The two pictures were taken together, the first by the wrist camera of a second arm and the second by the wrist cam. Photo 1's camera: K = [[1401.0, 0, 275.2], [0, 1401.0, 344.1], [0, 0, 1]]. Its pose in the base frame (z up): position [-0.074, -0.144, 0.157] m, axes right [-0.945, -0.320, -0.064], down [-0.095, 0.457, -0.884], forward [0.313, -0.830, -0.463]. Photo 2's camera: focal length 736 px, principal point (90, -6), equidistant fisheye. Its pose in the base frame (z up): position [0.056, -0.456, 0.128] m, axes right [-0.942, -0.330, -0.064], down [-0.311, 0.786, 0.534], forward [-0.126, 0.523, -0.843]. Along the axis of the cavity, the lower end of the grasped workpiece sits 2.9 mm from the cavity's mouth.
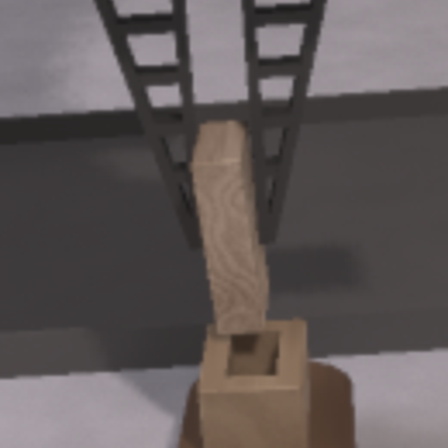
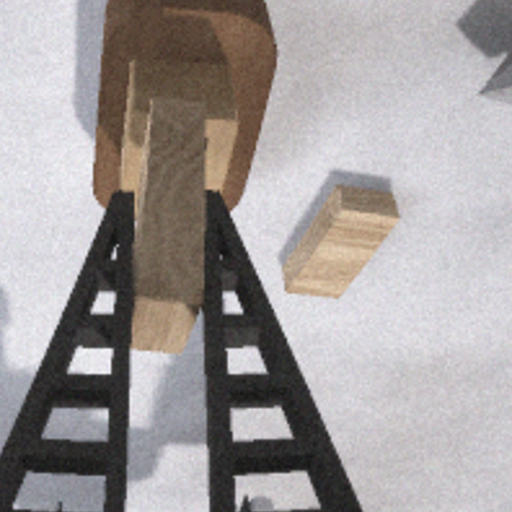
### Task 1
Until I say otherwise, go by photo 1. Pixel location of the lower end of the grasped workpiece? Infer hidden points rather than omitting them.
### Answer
(244, 310)
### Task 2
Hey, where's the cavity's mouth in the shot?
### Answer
(253, 352)
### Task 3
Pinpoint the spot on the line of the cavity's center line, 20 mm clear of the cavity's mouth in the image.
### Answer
(246, 257)
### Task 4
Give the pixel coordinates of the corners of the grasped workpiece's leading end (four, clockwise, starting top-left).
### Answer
(225, 289), (269, 286), (264, 333), (218, 336)
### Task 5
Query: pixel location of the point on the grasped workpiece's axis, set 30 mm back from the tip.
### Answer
(224, 176)
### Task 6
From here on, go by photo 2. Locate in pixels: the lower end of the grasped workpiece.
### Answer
(172, 132)
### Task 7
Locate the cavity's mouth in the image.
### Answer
(175, 171)
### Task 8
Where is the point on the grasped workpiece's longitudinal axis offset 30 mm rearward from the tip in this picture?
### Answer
(163, 285)
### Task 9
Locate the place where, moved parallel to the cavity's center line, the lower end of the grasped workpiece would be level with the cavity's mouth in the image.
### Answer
(171, 121)
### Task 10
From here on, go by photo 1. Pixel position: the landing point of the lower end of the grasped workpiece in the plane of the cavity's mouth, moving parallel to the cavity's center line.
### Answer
(245, 323)
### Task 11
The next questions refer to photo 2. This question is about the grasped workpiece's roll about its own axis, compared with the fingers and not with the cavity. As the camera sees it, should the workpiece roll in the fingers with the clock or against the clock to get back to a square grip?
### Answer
against the clock
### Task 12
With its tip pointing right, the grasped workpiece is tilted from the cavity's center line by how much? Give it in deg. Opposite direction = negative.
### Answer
3
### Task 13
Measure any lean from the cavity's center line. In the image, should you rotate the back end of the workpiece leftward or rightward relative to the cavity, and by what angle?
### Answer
Rightward, 3°
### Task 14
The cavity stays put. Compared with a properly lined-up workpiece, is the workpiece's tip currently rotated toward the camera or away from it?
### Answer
The tip is rotated 6° toward the camera.
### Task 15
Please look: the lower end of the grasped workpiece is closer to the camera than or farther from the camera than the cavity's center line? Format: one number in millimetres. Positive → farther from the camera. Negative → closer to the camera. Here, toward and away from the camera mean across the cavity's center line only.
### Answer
-12.8
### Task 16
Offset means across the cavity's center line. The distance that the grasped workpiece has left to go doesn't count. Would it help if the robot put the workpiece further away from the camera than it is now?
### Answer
Yes
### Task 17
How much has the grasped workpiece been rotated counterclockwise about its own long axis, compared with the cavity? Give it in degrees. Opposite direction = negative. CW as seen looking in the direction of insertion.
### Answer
-1
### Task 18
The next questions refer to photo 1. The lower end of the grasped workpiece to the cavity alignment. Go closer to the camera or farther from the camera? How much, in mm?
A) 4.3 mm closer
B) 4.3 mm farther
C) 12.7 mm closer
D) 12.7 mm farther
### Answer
C
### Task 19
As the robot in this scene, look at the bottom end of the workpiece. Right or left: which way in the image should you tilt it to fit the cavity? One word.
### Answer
left
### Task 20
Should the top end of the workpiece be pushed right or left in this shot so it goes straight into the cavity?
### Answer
Right.
